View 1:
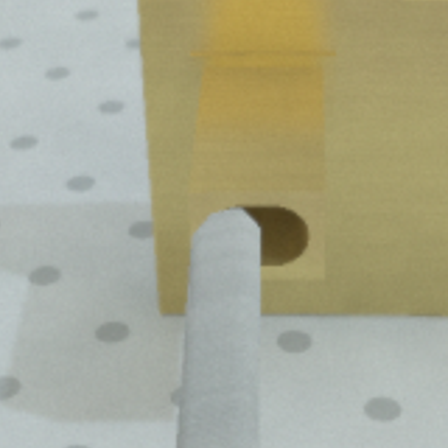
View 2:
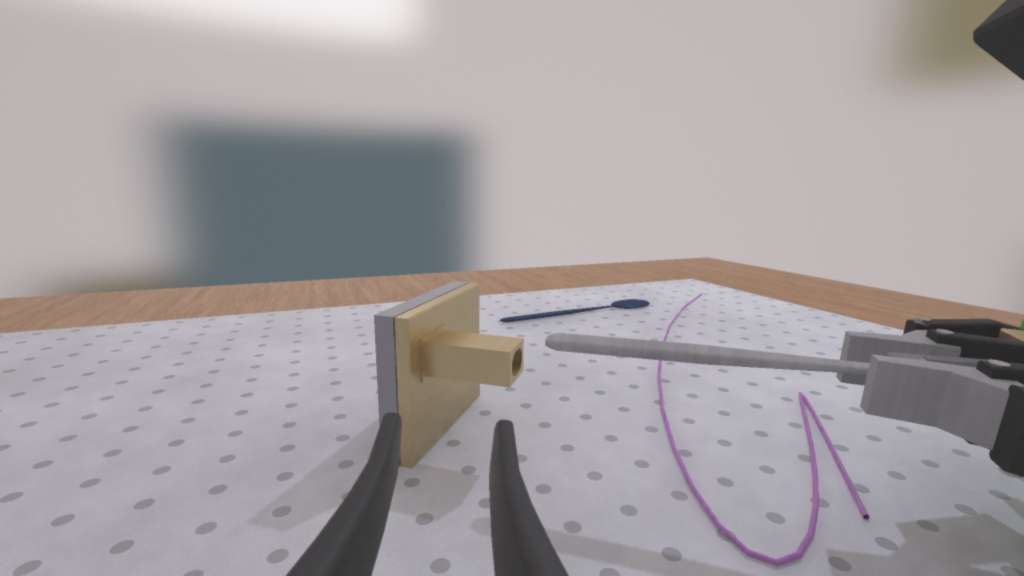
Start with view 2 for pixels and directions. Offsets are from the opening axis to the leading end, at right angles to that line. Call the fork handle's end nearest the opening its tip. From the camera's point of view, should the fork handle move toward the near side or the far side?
Toward the far side.

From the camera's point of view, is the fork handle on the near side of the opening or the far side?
The near side.

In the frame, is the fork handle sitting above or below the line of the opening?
Above
